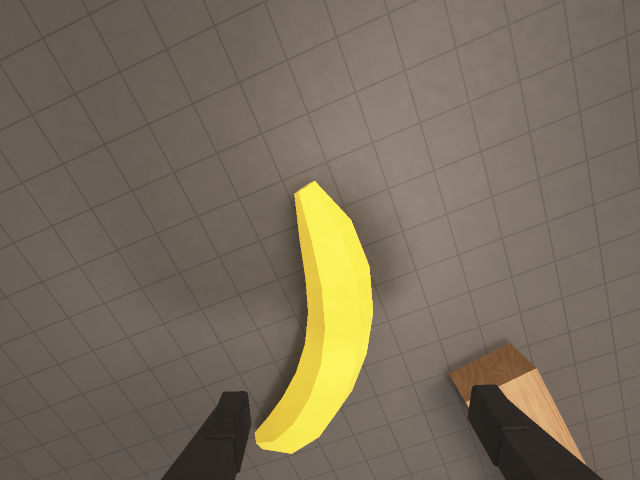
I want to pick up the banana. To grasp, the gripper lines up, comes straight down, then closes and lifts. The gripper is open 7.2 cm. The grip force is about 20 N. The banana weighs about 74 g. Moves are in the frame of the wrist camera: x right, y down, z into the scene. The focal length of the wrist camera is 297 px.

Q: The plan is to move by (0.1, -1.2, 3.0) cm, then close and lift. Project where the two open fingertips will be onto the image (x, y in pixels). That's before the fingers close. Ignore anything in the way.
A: (268, 340) and (436, 336)

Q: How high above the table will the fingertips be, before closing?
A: 3.1 cm

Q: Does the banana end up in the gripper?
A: No.

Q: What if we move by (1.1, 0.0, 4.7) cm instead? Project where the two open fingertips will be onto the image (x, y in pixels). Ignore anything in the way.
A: (296, 353) and (443, 349)

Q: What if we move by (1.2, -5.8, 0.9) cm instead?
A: (288, 233) and (489, 228)

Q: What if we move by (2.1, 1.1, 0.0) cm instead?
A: (314, 442) and (533, 436)

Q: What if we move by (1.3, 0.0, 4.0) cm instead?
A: (298, 359) and (453, 354)

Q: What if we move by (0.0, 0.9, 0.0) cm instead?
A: (250, 434) and (468, 428)

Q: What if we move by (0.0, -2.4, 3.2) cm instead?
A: (267, 312) and (432, 308)
